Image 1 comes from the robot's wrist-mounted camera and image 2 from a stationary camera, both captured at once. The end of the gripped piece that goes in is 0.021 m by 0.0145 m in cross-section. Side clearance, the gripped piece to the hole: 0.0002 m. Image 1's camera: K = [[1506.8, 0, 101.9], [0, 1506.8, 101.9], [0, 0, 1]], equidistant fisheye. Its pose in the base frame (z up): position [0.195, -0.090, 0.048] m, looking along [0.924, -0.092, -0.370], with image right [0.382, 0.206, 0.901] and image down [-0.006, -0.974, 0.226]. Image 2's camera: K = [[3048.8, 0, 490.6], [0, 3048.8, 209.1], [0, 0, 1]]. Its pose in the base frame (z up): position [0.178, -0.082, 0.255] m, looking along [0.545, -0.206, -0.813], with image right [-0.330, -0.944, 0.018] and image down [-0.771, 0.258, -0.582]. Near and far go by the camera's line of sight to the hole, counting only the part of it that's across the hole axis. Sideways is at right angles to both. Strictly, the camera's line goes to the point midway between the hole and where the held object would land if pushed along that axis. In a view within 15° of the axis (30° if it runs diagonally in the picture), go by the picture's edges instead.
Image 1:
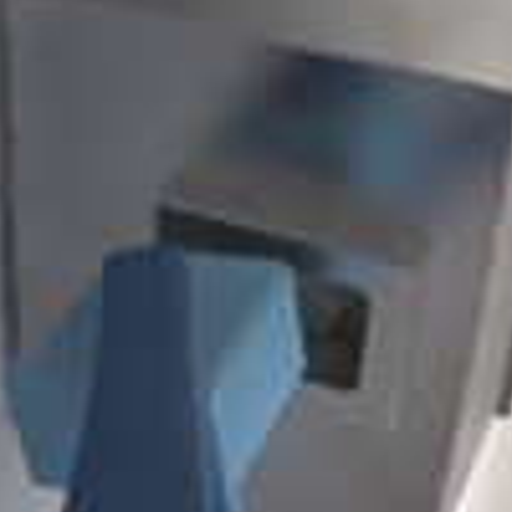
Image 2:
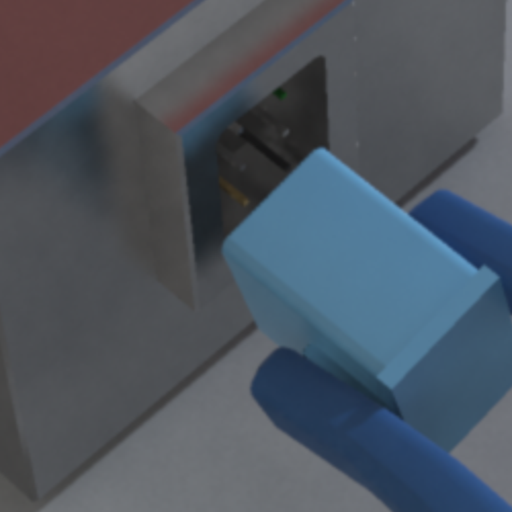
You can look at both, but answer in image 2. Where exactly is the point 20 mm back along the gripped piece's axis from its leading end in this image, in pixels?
[432, 356]
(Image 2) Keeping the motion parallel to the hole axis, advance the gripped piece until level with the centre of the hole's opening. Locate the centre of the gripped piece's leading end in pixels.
[254, 212]
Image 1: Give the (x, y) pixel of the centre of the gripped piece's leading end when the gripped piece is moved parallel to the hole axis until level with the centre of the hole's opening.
[226, 283]
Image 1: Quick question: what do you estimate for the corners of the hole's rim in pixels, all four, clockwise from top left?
[188, 241], [372, 291], [357, 396], [183, 345]
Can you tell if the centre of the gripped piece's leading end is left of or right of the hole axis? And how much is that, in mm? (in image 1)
Left, 6.7 mm
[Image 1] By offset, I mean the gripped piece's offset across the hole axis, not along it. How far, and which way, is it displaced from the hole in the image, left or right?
6.7 mm left
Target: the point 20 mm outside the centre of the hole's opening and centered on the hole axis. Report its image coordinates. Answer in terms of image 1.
[205, 430]
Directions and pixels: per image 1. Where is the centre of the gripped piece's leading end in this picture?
[209, 308]
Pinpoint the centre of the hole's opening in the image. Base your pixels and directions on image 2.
[275, 158]
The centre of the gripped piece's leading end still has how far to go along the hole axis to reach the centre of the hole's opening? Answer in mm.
4.9 mm
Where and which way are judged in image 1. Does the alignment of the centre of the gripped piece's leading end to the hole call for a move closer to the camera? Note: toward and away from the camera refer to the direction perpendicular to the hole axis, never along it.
No
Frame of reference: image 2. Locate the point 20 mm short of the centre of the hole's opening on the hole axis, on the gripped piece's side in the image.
[418, 273]
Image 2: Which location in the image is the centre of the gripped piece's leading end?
[289, 240]
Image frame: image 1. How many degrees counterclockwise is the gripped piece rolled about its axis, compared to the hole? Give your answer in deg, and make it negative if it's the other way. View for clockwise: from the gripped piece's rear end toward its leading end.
12
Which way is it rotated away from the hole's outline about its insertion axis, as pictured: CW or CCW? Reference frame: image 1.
CCW
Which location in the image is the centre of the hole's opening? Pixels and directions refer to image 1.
[274, 320]
